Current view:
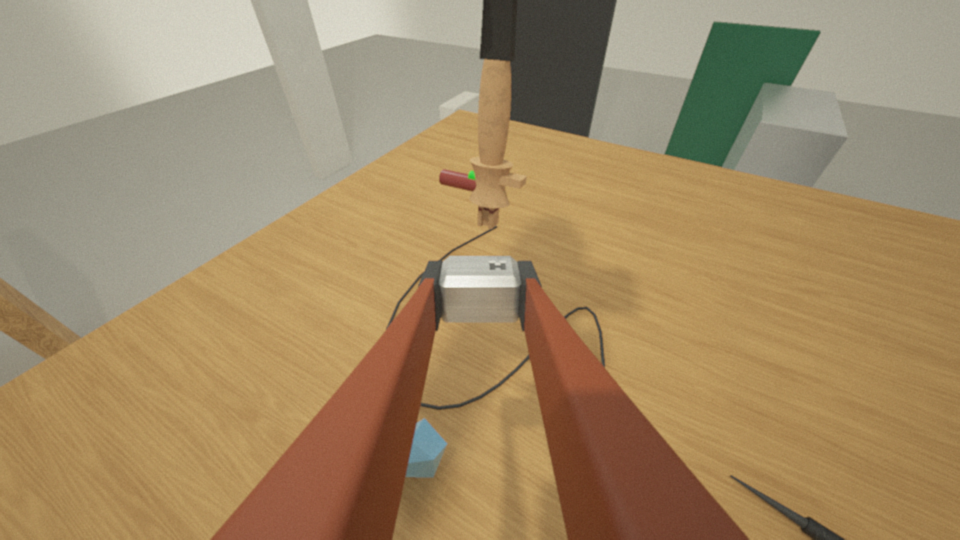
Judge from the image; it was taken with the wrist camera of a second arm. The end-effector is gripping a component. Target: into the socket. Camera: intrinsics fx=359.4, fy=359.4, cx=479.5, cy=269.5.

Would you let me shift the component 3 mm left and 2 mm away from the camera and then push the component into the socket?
Not yet. That move goes the wrong way. Tilt the component's rear end 2° left and 5° away from the camera, pivoting on its tip. Roll it 26° counterclockwise, as seen from its rear end. Move the component 3 mm right and 2 mm away from the camera. Then slide it straight in.
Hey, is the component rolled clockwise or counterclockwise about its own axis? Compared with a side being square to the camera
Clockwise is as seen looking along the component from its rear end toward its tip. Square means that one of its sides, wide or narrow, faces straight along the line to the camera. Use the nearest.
clockwise
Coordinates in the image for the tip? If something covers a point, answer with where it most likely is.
(487, 224)
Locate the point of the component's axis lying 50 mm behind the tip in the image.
(499, 20)
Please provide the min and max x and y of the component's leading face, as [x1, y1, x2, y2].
[477, 219, 498, 229]
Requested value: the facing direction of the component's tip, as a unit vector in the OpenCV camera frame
[-0.04, 0.83, 0.56]
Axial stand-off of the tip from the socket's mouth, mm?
15 mm
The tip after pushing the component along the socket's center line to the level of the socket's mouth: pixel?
(487, 267)
